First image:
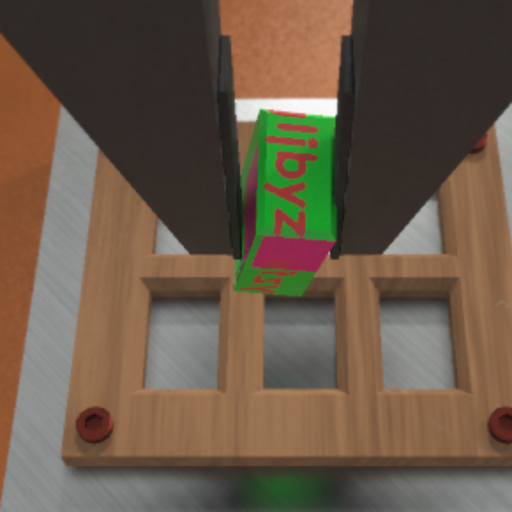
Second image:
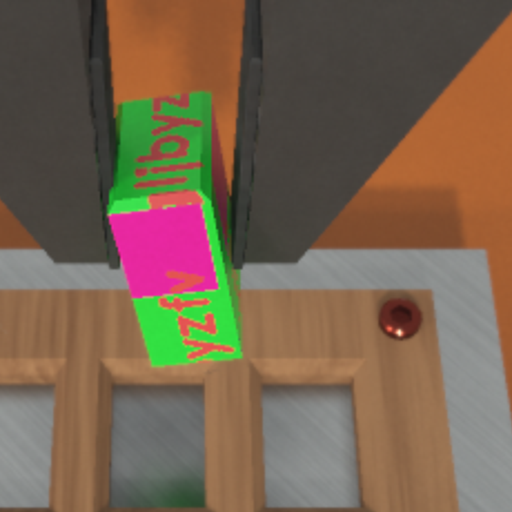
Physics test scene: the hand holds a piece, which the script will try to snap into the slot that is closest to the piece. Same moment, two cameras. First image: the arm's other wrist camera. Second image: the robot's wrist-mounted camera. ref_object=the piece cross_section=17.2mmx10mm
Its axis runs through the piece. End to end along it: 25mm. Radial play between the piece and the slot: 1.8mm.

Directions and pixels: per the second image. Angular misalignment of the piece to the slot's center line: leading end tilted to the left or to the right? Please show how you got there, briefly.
Leading end at (198, 311)
20 mm back along its center line: (168, 179)
If it were straight, that would be at (202, 209)
The difference has a component of 34.1 px to the left
At about 9.86 px/mm, that's 34.1 / 9.86 = 3.5 mm
Its top leans asin(3.5 / 20) = 10° that way, so its leading end points to the right
=> right
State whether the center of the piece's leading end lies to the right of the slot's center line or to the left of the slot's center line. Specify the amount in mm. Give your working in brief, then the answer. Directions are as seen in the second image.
Leading end at (198, 311), slot at (157, 434)
Gap along the axis ≈ 32.0 mm
Pushed straight in, it lands at (194, 426)
Its miss has a component of 37.1 px to the right
Scale that way ≈ 7.08 px/mm
Offset = 37.1 / 7.08 = 5.2 mm
=> right, 5.2 mm
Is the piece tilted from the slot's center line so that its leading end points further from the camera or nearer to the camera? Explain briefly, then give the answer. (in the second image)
Leading end at (198, 311)
20 mm back along its center line: (168, 179)
If it were straight, that would be at (202, 209)
The difference has a component of 34.7 px further from the camera
At about 8.03 px/mm, that's 34.7 / 8.03 = 4.3 mm
Its top leans asin(4.3 / 20) = 12° that way, so its leading end points nearer to the camera
=> nearer
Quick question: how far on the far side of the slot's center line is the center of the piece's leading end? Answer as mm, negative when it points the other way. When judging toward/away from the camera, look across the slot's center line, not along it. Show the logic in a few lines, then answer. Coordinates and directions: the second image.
The second image: leading end at (198, 311), slot at (157, 434)
The first image: leading end at (268, 241), slot at (300, 333)
Let g be the gap along the axis, d the offset away from the second image's camera, and s the offset to the right in the second image
s ≈ 5.2 mm
In the second image it looks 14.1 mm out along the axis: 0.41 g + 0.91 d - 0.04 s = 14.1
In the first image it looks 13.8 mm out along the axis: 0.47 g - 0.88 d - 0.03 s = 13.8
Solving: g = 32.1 mm, d = 1.3 mm
=> 1.3
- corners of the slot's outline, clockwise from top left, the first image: (263, 285), (335, 285), (338, 385), (262, 385)
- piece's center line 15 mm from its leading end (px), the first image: (285, 201)
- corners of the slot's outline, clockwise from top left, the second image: (111, 369), (204, 369), (206, 503), (107, 503)
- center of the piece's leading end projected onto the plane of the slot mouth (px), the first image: (271, 339)
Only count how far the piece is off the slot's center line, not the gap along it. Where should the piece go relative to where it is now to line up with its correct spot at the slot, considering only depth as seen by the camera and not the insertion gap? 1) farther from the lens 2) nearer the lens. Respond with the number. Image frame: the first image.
1
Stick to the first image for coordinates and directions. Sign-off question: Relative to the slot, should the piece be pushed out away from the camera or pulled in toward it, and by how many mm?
Out away from the camera, 1.2 mm
